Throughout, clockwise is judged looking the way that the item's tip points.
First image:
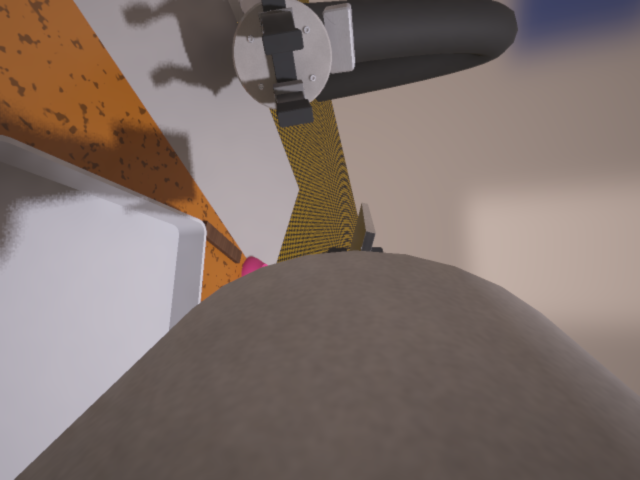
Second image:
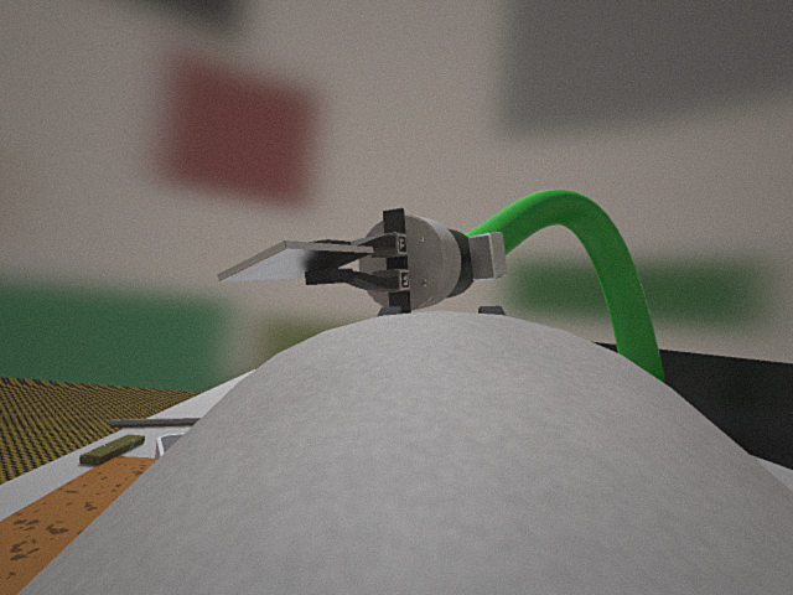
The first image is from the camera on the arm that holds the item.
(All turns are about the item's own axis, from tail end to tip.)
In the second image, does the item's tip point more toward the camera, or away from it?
Toward
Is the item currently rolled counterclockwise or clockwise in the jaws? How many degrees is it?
Clockwise, 14 degrees
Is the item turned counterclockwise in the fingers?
No
